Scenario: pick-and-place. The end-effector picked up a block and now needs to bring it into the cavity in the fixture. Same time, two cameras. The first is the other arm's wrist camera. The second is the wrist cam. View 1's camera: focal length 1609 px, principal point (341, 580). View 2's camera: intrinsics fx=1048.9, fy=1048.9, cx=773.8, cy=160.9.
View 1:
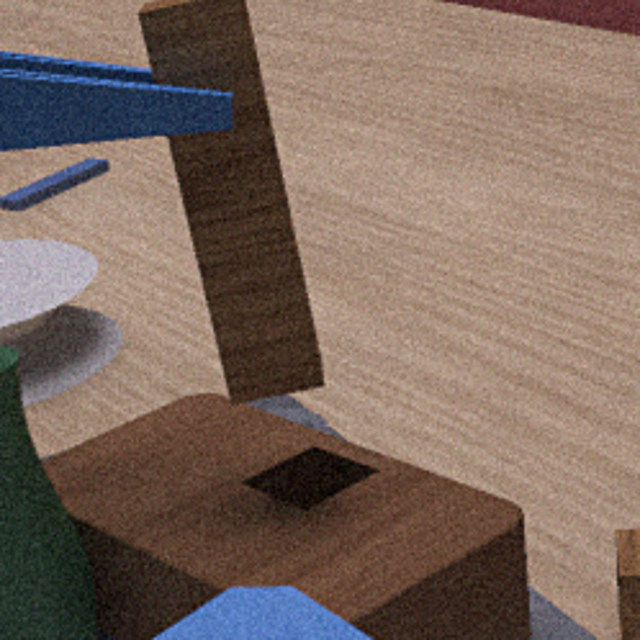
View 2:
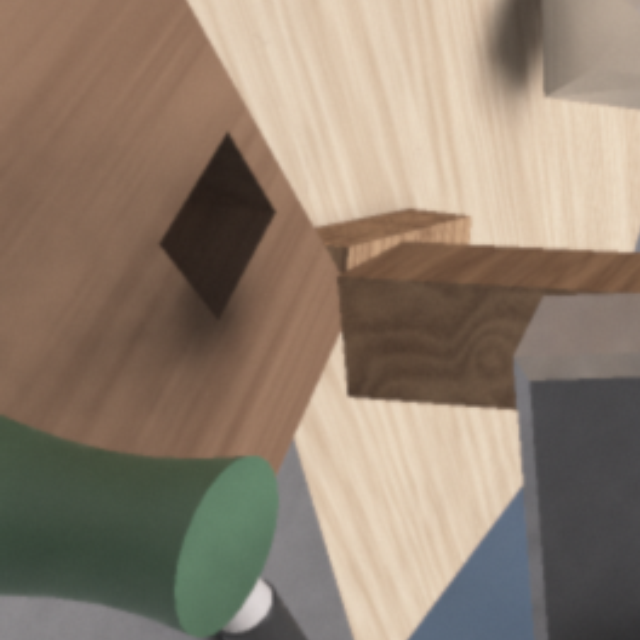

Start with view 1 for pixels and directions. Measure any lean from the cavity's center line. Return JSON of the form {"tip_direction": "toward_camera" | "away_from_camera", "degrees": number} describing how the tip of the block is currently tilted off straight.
{"tip_direction": "toward_camera", "degrees": 6}
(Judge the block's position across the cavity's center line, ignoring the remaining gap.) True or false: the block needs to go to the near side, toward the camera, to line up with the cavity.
False
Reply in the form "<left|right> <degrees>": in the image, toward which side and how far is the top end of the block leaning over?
left 4
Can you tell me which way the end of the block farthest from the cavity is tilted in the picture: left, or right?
Left
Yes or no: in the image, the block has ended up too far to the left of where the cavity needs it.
Yes
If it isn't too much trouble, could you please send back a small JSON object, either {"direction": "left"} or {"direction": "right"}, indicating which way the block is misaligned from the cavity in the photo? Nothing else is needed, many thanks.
{"direction": "left"}
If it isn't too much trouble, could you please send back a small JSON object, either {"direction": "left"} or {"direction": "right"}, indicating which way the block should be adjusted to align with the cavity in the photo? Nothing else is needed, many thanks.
{"direction": "right"}
